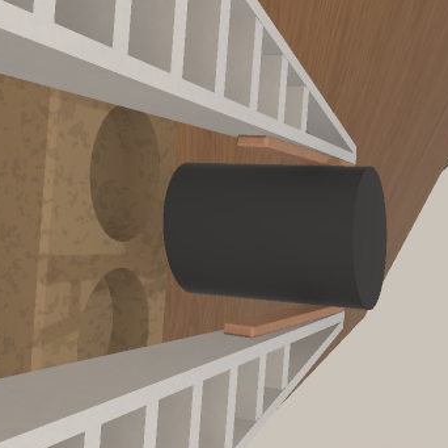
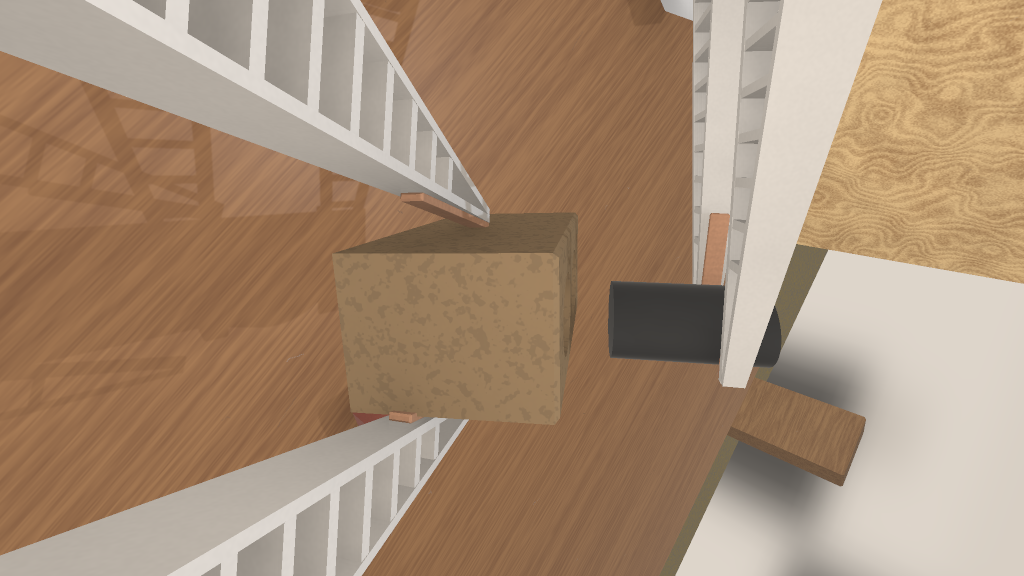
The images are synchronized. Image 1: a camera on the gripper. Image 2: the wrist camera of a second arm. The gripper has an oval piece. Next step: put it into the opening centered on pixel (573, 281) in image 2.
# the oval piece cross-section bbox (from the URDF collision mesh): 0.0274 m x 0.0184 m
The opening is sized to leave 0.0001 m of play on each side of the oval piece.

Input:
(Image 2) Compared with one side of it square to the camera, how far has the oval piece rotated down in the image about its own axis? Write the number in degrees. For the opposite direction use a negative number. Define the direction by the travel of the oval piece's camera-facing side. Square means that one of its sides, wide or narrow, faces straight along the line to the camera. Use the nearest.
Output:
+31
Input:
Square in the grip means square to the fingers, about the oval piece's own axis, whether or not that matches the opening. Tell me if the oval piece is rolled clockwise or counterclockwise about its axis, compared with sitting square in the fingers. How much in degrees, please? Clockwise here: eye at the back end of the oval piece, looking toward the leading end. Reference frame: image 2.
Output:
Counterclockwise, 14 degrees
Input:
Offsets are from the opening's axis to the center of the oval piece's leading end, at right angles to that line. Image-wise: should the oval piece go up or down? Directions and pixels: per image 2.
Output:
Up
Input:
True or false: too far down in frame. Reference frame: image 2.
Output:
True
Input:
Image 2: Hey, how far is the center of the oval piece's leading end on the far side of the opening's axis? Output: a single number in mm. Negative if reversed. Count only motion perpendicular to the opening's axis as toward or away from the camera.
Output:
-8.0
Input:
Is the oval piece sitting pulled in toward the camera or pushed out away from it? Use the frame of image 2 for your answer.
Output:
Pulled in toward the camera, 8.0 mm.
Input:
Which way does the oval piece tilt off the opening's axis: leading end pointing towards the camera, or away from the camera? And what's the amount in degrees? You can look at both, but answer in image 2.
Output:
Towards, 2 degrees
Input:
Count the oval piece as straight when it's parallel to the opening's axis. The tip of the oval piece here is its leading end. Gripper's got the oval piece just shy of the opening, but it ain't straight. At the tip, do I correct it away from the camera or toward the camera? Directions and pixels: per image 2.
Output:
Away
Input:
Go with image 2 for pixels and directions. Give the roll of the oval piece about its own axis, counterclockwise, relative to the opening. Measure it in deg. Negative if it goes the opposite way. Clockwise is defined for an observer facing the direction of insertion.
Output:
+14
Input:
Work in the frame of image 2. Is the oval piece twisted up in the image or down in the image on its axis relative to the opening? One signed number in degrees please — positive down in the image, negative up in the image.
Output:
+14
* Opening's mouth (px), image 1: (127, 172)
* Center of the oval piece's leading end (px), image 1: (192, 228)
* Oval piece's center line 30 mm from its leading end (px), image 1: (326, 236)
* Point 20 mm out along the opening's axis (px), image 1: (211, 177)
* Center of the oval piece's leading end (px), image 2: (610, 317)
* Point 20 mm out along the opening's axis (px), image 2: (643, 282)
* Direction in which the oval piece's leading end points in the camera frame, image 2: [-0.99, -0.04, 0.15]
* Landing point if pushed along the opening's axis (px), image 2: (572, 317)
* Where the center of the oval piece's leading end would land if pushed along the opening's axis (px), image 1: (151, 225)
